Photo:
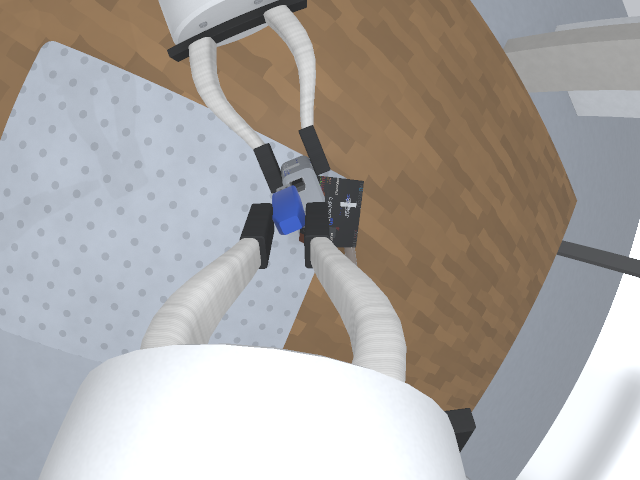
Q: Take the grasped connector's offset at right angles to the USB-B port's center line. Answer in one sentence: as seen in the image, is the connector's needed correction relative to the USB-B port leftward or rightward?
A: Its needed correction is rightward.
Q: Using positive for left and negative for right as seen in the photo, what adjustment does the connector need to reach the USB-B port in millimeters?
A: -7.5 mm
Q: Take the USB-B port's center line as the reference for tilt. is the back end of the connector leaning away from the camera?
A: no
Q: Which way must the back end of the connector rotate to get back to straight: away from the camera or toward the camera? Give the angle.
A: Away from the camera, 5.5°
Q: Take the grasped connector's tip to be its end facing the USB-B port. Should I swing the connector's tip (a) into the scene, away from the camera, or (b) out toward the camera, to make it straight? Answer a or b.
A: b
